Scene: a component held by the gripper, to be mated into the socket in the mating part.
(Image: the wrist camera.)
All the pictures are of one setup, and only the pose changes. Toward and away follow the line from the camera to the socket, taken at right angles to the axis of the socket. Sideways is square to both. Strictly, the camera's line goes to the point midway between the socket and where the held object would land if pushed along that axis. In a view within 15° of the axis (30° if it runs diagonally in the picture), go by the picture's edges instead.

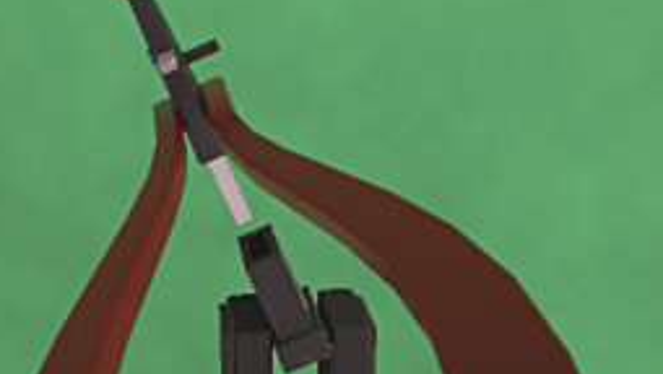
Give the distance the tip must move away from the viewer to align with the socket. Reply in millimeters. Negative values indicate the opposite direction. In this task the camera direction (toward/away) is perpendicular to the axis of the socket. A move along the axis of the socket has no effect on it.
0.0
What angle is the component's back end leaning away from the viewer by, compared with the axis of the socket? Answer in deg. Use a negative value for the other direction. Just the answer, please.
0
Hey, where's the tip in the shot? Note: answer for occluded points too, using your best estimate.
x=242, y=213
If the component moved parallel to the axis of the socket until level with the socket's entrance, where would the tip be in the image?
x=258, y=245

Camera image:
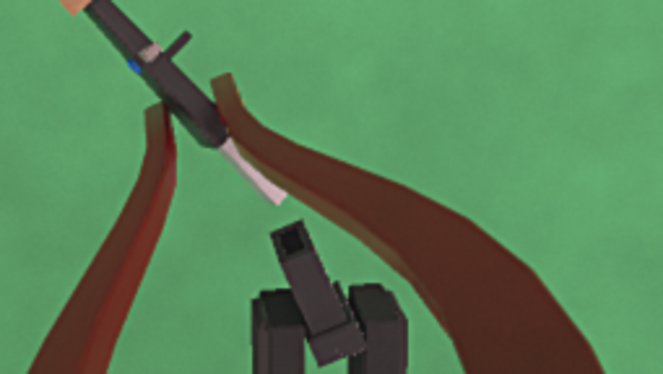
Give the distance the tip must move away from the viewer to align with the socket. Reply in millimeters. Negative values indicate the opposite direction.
5.5
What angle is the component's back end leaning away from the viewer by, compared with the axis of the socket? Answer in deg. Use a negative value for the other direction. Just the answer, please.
11
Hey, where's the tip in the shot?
x=276, y=198
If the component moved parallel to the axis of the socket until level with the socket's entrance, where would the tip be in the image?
x=302, y=254

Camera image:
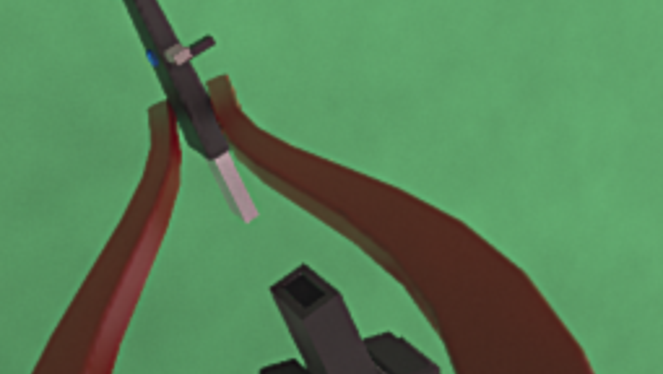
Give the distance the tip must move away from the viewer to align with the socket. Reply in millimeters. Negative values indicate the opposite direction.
-28.7
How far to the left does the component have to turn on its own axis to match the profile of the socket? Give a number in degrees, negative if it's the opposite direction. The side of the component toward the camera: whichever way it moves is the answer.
0
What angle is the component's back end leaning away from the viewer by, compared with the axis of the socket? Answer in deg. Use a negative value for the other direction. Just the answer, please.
0
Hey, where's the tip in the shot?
x=245, y=213
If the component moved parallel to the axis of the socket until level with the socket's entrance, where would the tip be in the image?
x=245, y=214

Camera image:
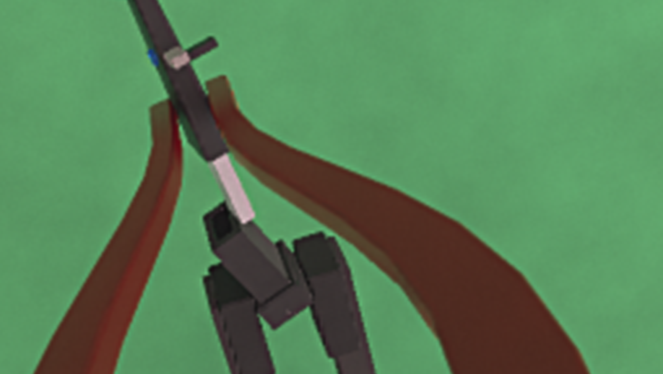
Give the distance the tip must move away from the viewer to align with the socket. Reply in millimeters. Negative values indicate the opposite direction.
6.3
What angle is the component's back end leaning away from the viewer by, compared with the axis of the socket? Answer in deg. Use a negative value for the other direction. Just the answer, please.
4
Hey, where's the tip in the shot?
x=242, y=213
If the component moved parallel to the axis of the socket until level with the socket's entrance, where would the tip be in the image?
x=249, y=221

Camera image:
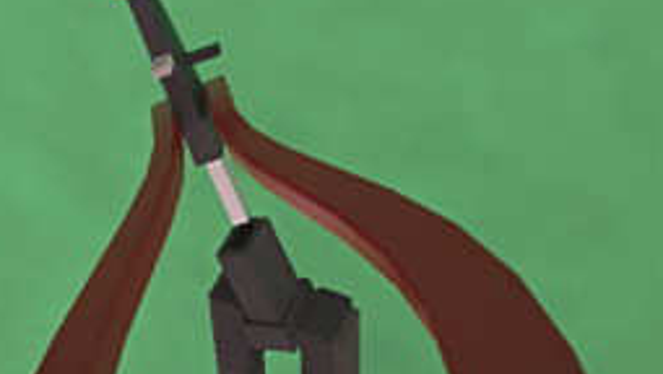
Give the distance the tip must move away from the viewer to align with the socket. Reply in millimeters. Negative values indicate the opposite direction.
5.6
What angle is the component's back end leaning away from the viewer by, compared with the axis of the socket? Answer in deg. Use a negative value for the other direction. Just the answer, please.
0
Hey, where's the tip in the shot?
x=241, y=213
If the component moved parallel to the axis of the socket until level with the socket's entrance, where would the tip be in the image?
x=257, y=245

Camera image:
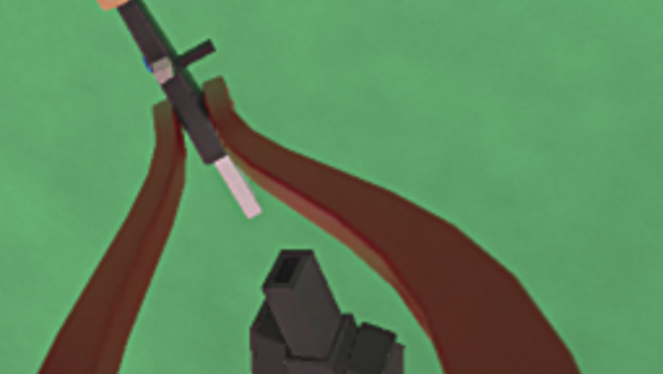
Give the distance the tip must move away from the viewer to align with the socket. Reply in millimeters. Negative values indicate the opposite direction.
1.6
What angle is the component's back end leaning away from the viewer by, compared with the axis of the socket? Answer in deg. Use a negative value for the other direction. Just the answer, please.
-3
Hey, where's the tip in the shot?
x=252, y=206
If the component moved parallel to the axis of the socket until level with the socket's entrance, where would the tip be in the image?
x=284, y=275

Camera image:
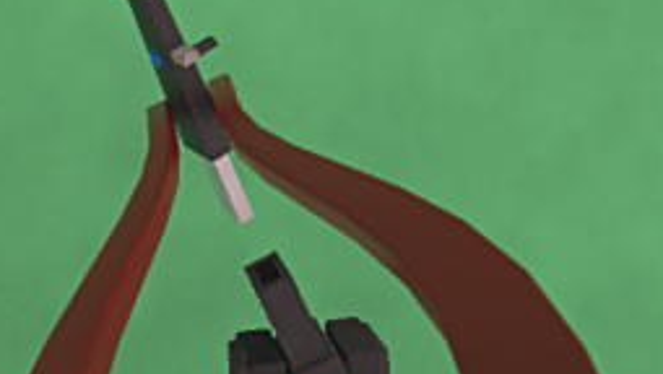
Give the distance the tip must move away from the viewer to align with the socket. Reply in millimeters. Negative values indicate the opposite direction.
-1.9
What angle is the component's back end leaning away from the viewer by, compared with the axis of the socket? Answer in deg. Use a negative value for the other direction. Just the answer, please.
-6
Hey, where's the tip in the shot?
x=239, y=214
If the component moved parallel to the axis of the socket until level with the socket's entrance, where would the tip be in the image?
x=264, y=267

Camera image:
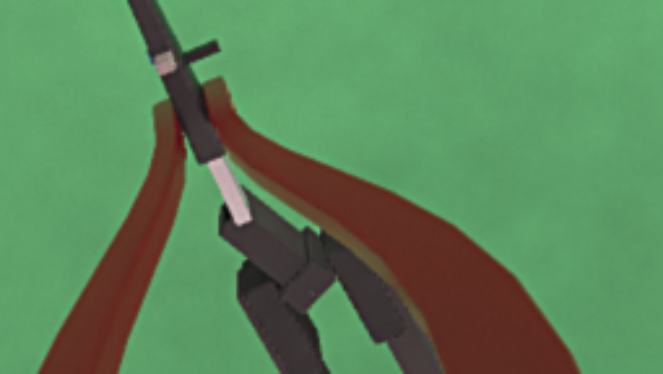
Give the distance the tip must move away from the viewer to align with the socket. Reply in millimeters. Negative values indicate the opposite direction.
11.9
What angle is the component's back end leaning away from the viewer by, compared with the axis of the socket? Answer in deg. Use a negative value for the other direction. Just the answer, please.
-15
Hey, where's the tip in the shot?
x=242, y=213
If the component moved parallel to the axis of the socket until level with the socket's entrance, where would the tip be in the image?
x=247, y=217
